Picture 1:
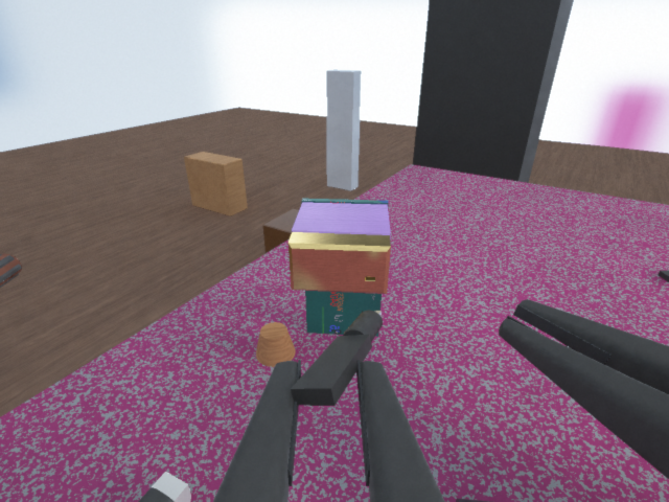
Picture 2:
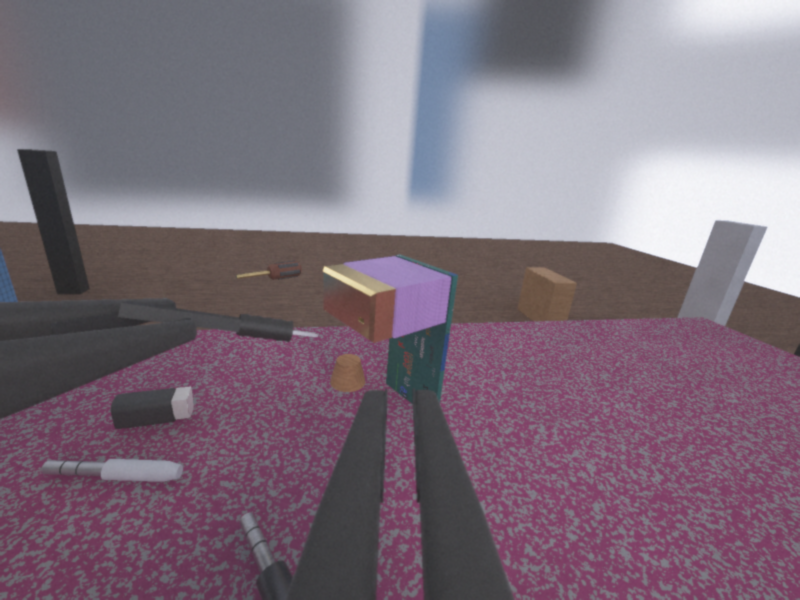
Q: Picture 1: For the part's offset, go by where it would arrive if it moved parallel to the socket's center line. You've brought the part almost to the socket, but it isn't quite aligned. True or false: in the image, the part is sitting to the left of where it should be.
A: False
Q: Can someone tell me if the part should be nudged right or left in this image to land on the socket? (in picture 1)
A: It should be nudged left.
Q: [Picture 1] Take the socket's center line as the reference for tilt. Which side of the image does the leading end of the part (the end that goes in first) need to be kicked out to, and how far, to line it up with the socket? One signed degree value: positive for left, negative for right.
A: 15°
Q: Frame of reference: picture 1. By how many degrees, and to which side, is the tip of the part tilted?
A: 15° to the right
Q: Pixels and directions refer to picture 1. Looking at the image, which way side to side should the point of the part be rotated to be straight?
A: Left
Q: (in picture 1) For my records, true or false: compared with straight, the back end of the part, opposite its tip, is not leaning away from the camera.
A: True
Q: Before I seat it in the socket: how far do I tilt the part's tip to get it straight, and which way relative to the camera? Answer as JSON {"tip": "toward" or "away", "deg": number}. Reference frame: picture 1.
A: {"tip": "toward", "deg": 18}
